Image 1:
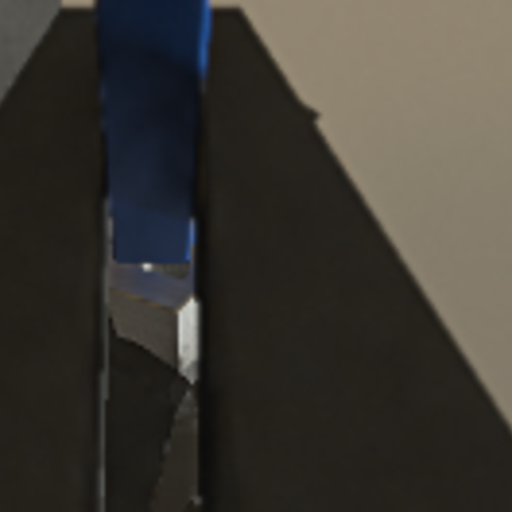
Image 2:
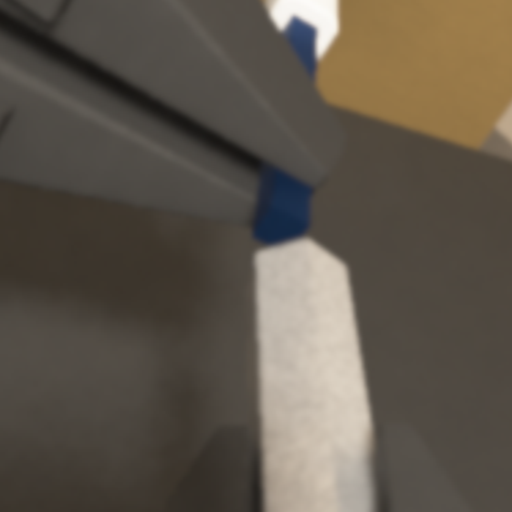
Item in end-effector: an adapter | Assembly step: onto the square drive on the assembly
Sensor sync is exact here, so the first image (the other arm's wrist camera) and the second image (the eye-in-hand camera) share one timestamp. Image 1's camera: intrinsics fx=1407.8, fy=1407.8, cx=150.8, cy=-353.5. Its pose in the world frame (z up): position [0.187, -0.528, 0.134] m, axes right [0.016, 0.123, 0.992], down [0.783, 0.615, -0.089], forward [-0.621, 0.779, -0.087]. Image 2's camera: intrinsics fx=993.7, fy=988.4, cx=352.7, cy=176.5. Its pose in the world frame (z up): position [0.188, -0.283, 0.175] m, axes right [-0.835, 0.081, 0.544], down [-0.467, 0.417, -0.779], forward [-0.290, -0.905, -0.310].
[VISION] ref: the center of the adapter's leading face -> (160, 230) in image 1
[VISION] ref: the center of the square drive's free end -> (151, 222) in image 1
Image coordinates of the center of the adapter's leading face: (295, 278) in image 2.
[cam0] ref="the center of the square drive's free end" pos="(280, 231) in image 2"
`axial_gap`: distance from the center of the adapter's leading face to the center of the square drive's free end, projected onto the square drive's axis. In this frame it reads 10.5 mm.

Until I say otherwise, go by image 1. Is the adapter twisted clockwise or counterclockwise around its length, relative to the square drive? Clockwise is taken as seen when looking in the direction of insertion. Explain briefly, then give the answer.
Across its leading end, its midline runs from (91, 208) to (229, 254)
Matched to the square drive, that would run from (87, 231) to (232, 230)
So it's rolled about 18° counterclockwise
Answer: Counterclockwise
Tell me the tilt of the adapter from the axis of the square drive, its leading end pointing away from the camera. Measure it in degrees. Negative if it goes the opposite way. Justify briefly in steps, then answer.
Leading end at (160, 230)
30 mm back along its center line: (164, 286)
If it were straight, that would be at (158, 314)
The difference has a component of 28.0 px away from the camera
At about 10.0 px/mm, that's 28.0 / 10.0 = 2.8 mm
Its tail end leans asin(2.8 / 30) = 5° that way, so its leading end points towards the camera
Answer: -5
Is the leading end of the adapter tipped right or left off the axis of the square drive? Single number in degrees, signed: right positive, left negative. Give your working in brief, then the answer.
Leading end at (160, 230)
30 mm back along its center line: (164, 286)
If it were straight, that would be at (158, 314)
The difference has a component of 6.0 px right
At about 9.33 px/mm, that's 6.0 / 9.33 = 0.6 mm
Its tail end leans asin(0.6 / 30) = 1° that way, so its leading end points left
Answer: -1
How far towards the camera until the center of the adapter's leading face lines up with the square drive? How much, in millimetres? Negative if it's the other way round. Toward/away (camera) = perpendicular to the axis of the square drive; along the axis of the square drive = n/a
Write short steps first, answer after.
Image 1: leading end at (160, 230), square drive at (151, 222)
Image 2: leading end at (295, 278), square drive at (280, 231)
Let g be the gap along the axis, d the offset away from image 1's camera, and s the offset to the right in image 1
s ≈ 0.8 mm
In image 1 it looks 0.7 mm out along the axis: 0.28 g - 0.96 d + 0.01 s = 0.7
In image 2 it looks 6.1 mm out along the axis: 0.56 g + 0.36 d - 0.75 s = 6.1
Solving: g = 10.5 mm, d = 2.3 mm
Answer: 2.3
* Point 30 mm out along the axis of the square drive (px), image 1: (151, 313)
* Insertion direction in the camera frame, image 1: [0.00, -0.62, -0.78]
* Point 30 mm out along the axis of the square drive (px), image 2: (268, 374)
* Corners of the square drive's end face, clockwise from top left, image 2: (272, 205), (311, 225), (288, 256), (250, 237)
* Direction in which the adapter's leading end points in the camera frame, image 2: [-0.10, -0.53, 0.84]
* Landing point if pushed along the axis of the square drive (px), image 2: (297, 234)
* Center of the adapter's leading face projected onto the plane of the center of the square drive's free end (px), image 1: (160, 193)
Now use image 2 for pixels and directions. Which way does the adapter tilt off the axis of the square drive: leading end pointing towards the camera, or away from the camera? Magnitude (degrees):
Towards, 1 deg
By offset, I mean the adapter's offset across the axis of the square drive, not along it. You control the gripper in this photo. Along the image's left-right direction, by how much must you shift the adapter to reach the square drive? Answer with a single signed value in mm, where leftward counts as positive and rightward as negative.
+2.4 mm
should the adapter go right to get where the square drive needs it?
no
